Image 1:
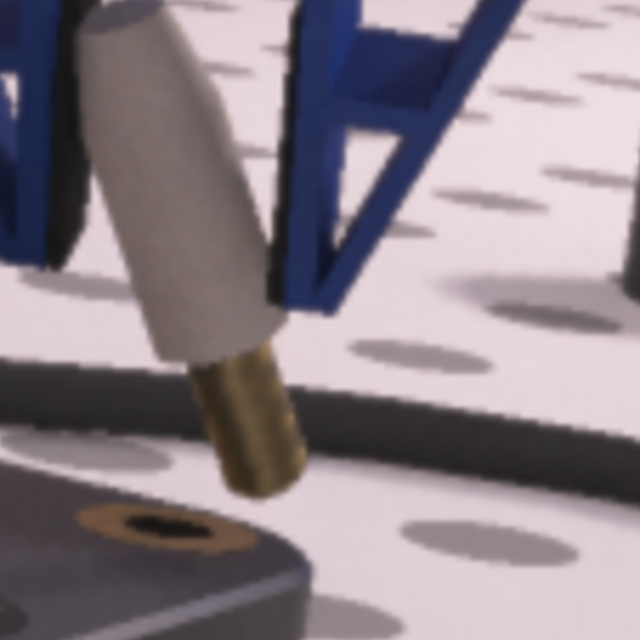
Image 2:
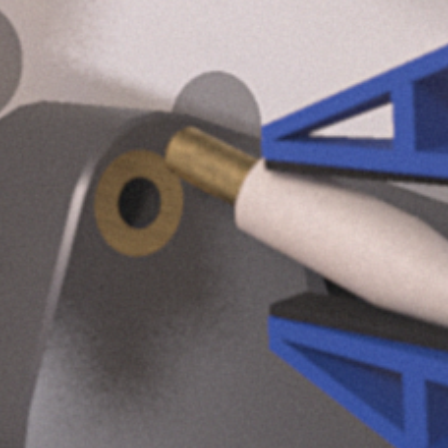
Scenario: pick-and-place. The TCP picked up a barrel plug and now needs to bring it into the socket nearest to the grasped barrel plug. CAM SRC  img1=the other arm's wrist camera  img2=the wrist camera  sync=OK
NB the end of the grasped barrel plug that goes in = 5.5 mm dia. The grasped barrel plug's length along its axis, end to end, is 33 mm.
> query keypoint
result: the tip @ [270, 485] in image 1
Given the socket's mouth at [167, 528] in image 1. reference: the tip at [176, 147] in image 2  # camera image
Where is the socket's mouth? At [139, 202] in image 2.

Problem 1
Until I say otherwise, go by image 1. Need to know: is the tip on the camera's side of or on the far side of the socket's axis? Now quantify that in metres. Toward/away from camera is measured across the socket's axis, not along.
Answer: 0.0030 m to the camera's side

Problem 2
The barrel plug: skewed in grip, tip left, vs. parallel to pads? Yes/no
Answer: No

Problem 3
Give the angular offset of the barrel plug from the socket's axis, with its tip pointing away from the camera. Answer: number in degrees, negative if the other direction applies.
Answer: 15.2

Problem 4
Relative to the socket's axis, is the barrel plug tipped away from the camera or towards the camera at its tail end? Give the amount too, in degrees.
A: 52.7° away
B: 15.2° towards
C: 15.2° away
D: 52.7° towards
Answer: B
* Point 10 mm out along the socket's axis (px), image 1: [187, 375]
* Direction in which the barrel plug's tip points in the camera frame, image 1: [0.28, 0.84, 0.47]
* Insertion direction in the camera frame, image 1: [-0.13, 0.96, 0.26]
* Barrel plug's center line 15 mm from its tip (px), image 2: [296, 209]
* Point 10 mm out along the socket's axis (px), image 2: [195, 215]
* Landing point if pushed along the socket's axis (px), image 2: [153, 144]
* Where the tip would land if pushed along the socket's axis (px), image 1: [261, 551]

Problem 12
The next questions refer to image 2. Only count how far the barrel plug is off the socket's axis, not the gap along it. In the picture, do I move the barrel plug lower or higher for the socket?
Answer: Move it lower in the picture.

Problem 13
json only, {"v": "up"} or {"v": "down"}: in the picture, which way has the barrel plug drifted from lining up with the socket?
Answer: {"v": "up"}

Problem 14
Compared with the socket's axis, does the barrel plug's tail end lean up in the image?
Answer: No
